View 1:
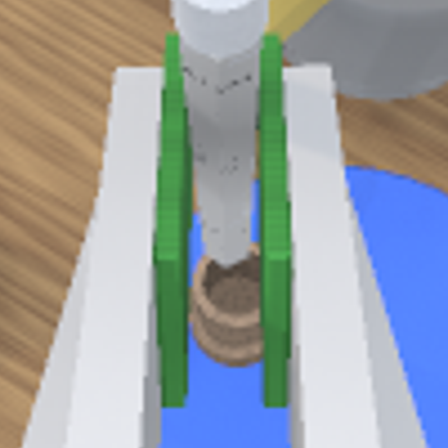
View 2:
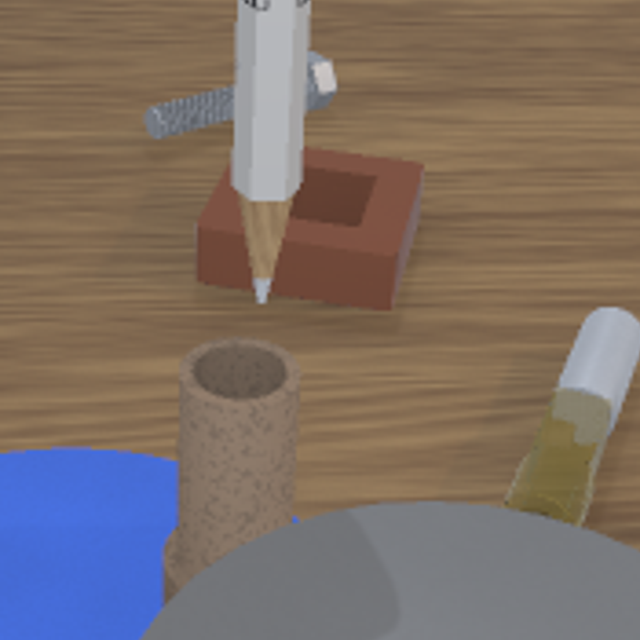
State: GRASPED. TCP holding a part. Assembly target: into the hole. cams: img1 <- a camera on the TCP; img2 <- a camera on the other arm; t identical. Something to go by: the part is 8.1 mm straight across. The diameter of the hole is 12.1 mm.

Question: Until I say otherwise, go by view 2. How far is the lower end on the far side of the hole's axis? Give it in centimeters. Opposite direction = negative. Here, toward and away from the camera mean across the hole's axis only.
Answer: -0.1

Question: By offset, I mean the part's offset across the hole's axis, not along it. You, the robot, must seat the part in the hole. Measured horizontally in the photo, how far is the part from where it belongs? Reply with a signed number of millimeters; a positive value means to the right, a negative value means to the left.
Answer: +2 mm

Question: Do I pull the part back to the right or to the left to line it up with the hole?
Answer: left
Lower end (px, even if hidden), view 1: (228, 260)
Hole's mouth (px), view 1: (237, 282)
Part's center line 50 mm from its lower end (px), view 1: (226, 194)
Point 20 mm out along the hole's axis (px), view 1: (237, 262)
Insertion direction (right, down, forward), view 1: [0.01, 0.26, 0.96]
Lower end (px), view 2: (261, 302)
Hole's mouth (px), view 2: (240, 371)
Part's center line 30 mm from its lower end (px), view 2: (270, 81)
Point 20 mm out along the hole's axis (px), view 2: (244, 236)
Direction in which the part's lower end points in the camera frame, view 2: [-0.04, 0.86, 0.51]
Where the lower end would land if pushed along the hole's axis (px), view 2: (258, 374)
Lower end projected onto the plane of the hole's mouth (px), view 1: (228, 271)

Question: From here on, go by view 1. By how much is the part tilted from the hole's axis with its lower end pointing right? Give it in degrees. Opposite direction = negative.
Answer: 0.0
